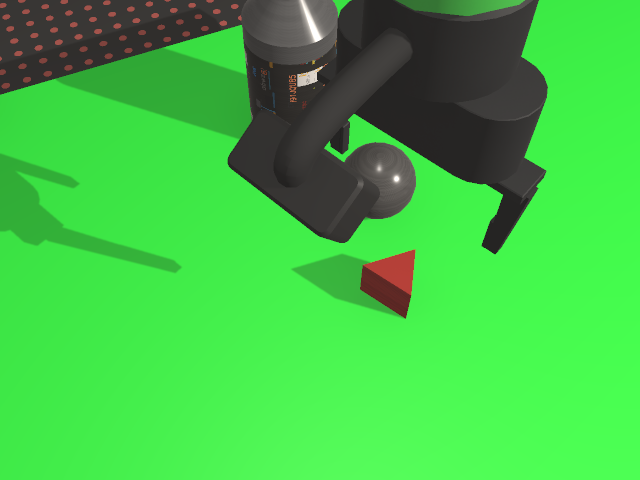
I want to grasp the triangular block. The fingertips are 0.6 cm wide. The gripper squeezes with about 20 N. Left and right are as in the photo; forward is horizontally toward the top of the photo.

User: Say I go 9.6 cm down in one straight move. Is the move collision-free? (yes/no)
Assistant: yes
